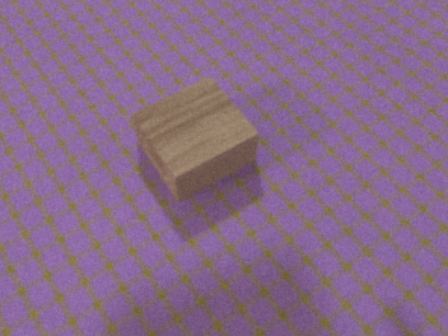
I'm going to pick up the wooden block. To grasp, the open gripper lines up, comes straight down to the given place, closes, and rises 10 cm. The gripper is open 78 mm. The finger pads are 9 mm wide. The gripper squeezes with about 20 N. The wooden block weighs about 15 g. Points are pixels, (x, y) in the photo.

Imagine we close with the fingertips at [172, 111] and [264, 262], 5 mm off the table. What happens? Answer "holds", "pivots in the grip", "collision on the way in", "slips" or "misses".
holds
